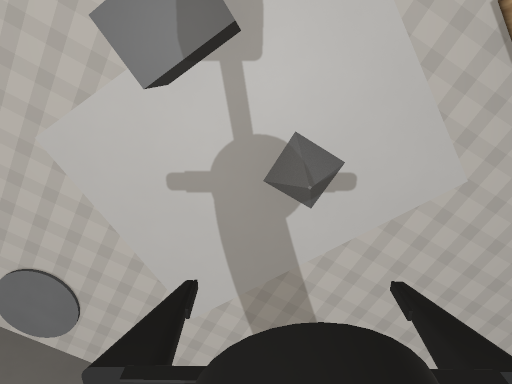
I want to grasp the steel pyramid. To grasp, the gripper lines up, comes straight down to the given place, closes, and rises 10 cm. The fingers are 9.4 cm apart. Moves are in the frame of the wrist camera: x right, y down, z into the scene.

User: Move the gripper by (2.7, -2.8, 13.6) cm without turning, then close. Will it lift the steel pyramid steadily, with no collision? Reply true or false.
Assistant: false

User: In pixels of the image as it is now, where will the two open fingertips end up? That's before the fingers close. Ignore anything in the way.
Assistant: (254, 210) and (357, 210)

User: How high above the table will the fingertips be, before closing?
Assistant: 2.9 cm
